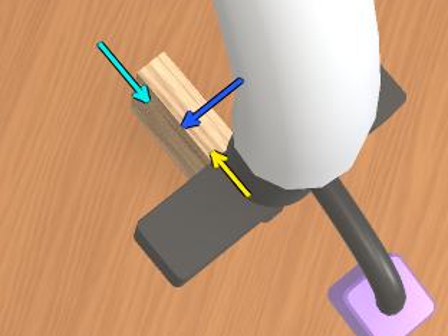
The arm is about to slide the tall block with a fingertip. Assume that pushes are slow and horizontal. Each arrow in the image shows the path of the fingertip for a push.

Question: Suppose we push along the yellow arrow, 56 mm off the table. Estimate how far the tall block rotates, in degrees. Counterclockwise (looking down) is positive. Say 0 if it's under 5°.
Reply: 0
